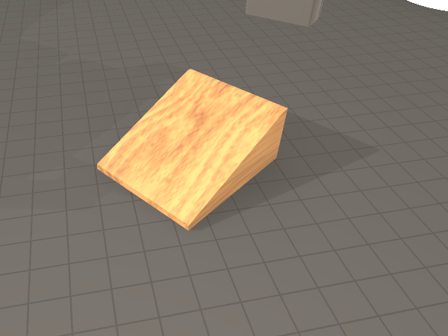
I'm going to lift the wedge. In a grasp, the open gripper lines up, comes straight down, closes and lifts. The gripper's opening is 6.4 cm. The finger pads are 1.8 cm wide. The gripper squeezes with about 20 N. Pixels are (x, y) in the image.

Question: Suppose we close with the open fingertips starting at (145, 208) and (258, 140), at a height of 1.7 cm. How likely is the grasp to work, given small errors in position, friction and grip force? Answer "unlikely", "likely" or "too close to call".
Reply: unlikely
